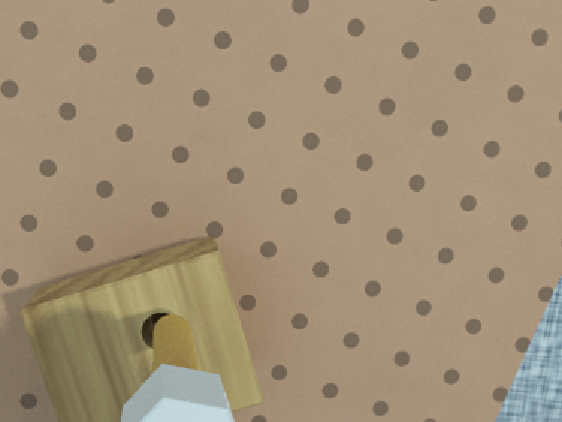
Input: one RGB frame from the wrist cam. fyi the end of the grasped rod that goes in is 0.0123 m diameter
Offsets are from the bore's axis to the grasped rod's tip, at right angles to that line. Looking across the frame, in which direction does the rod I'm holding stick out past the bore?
To the right.
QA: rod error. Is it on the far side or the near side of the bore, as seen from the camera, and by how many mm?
Near side, 3 mm
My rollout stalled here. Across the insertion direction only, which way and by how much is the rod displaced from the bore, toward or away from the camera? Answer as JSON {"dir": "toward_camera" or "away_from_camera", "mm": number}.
{"dir": "toward_camera", "mm": 3}
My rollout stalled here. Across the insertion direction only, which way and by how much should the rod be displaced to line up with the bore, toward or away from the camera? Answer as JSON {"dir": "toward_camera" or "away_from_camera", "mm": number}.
{"dir": "away_from_camera", "mm": 3}
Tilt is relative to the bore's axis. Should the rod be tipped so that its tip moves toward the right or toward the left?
Its tip should move toward the right.
